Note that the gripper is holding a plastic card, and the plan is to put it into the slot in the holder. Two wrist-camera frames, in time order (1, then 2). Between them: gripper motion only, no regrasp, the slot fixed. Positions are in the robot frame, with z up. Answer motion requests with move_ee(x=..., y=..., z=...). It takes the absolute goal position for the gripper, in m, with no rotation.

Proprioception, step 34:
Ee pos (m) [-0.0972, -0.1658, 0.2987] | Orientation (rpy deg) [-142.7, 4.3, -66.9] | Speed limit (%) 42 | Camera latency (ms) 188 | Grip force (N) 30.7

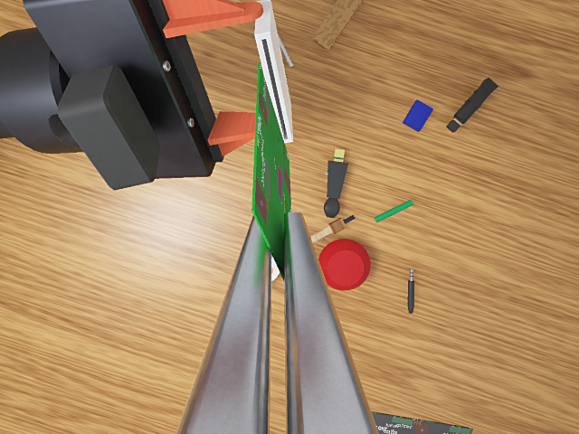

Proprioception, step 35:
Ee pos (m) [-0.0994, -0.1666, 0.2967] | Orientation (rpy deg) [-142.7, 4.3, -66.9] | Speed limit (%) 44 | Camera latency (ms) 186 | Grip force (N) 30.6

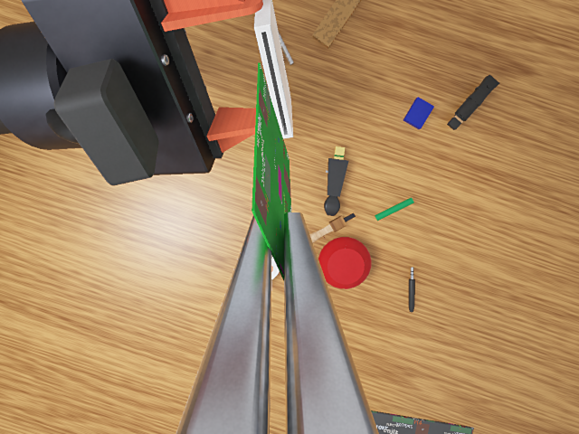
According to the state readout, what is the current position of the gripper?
[-0.0994, -0.1666, 0.2967]

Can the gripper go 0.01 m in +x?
move_ee(x=-0.0894, y=-0.1666, z=0.2967)
